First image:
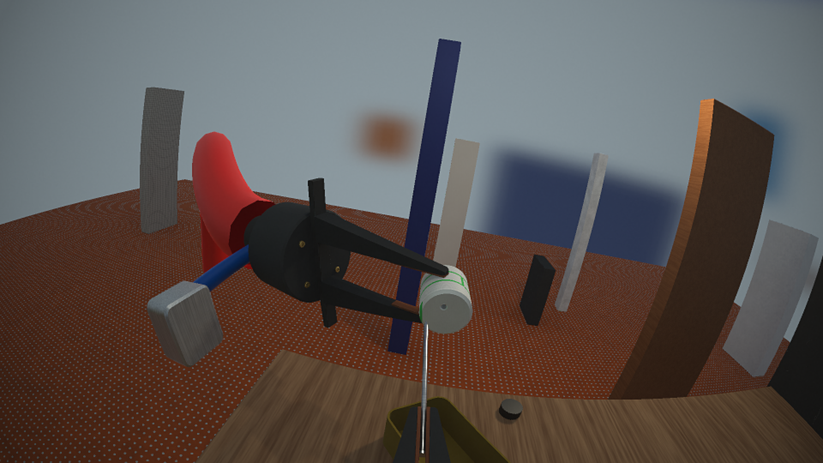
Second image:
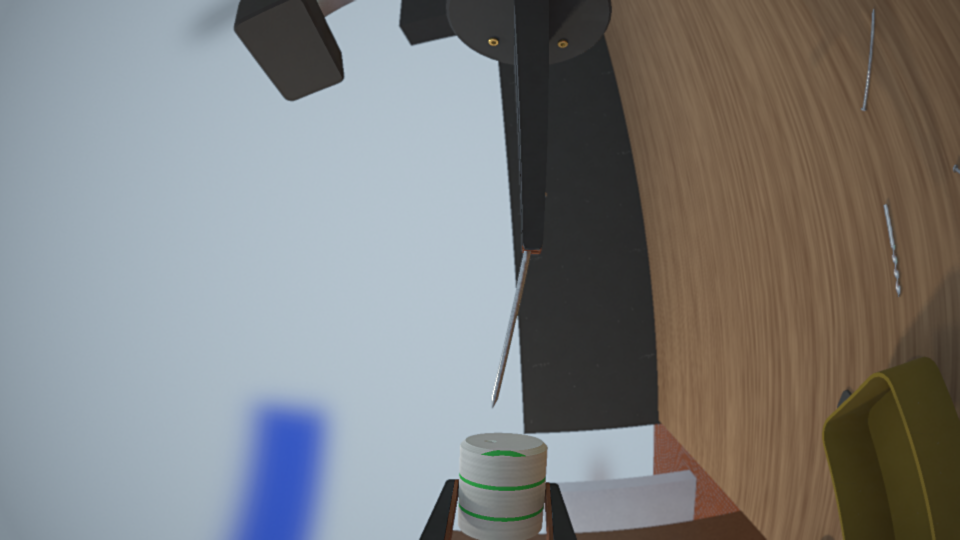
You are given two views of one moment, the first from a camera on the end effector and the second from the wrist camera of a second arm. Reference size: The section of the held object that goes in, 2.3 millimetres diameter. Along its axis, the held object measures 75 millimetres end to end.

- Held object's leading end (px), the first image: (426, 321)
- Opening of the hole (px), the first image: (443, 307)
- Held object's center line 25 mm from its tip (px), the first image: (425, 358)
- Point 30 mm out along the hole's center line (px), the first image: (445, 339)
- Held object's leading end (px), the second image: (492, 408)
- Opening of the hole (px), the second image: (490, 441)
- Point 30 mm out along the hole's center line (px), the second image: (493, 357)
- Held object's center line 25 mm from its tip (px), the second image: (509, 333)
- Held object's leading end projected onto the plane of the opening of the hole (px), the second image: (490, 448)
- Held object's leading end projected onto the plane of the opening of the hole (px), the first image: (426, 307)
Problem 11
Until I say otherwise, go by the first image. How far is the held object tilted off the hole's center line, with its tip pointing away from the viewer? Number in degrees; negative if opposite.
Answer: -11
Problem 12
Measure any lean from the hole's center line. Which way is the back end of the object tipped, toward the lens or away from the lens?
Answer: Away from the lens
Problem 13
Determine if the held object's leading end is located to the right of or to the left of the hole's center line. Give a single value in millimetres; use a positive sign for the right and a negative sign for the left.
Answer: -10
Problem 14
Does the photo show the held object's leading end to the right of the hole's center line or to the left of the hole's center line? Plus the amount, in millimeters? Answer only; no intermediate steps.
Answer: 10 mm left
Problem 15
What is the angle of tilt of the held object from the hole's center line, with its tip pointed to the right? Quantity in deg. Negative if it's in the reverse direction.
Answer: 0
